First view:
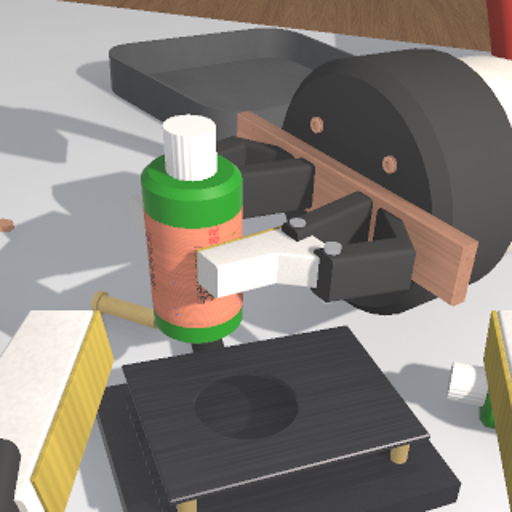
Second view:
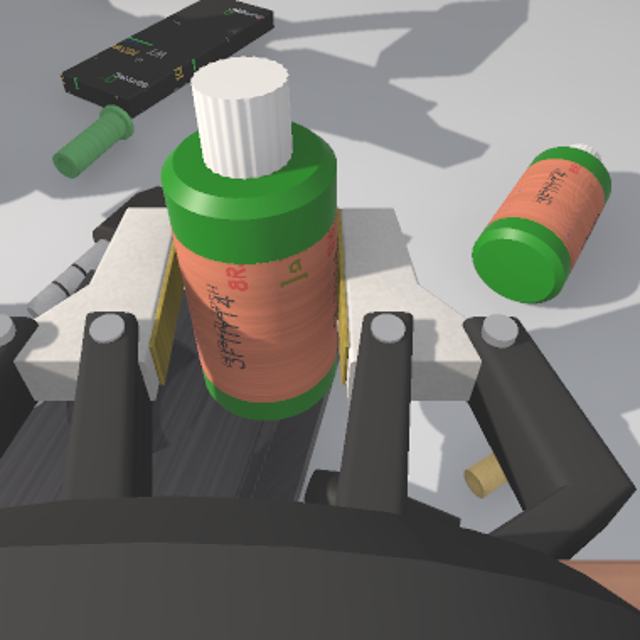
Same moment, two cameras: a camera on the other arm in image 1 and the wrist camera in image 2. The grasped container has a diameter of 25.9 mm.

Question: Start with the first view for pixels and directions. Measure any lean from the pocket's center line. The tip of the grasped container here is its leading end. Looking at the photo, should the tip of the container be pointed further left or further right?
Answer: It should be pointed further left.
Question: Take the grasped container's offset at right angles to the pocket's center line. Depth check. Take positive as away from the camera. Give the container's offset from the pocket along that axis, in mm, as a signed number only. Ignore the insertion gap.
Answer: +24.8
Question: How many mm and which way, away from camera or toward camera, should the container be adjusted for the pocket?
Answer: 24.8 mm toward the camera.
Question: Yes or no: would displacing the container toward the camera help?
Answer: Yes
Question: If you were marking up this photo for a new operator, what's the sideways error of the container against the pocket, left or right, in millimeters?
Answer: Left, 14.2 mm
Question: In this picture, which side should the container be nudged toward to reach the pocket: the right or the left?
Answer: It should be nudged toward the right.
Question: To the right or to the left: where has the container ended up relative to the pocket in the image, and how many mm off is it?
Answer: To the left, 14.2 mm
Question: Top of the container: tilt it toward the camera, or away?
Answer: Away
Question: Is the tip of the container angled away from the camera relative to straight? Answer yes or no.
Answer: yes
